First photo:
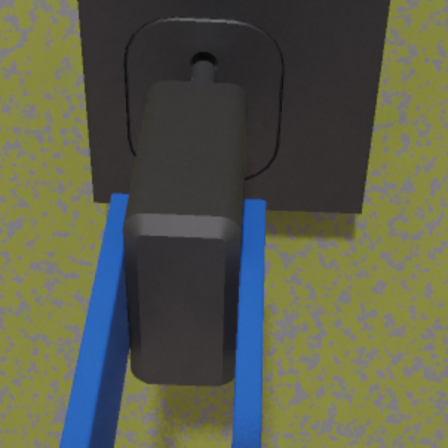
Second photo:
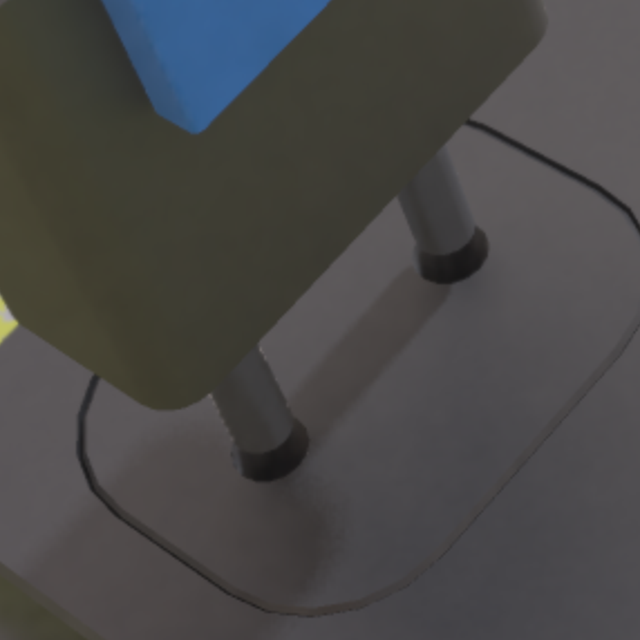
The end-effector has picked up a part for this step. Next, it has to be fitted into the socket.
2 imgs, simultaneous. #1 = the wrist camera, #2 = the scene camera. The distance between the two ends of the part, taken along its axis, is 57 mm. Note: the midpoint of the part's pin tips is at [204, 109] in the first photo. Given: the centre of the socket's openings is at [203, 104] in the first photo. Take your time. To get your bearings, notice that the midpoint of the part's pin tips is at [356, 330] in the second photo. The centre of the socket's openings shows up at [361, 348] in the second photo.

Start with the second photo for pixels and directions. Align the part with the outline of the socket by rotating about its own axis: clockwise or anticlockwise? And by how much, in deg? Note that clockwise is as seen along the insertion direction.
0°
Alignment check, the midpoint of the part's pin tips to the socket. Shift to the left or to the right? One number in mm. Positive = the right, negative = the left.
-0.2
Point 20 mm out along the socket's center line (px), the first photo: [197, 164]
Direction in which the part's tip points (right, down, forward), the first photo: [0.01, -0.64, 0.77]
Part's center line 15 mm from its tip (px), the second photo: [296, 196]
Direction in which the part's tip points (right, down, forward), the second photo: [0.28, 0.63, 0.72]
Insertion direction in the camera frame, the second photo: [0.28, 0.63, 0.72]
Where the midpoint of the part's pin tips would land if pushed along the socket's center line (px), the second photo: [364, 347]
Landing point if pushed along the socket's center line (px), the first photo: [204, 104]
